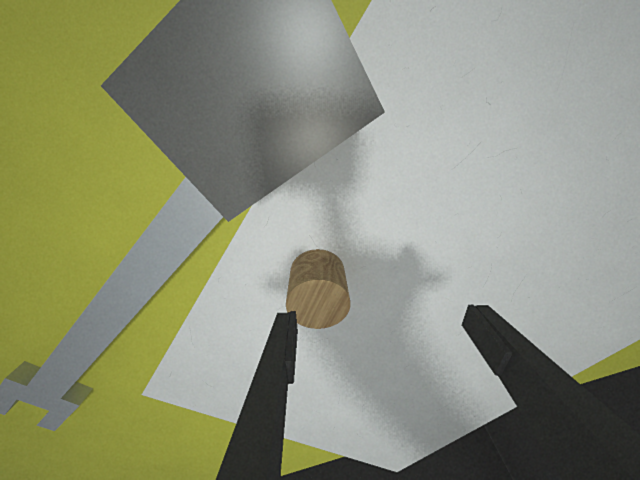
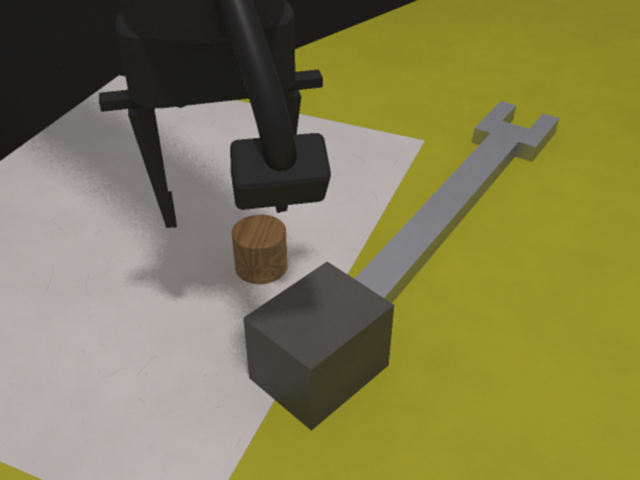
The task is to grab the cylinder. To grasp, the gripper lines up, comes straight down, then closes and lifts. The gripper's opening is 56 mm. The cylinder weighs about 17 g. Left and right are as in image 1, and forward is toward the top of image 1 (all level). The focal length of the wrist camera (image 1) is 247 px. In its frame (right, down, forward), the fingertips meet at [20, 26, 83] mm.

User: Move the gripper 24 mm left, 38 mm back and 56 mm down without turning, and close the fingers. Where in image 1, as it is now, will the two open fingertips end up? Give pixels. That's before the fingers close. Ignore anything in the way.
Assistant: [265, 295] and [357, 291]

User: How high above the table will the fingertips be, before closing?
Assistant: 13 mm

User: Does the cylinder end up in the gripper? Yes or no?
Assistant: Yes
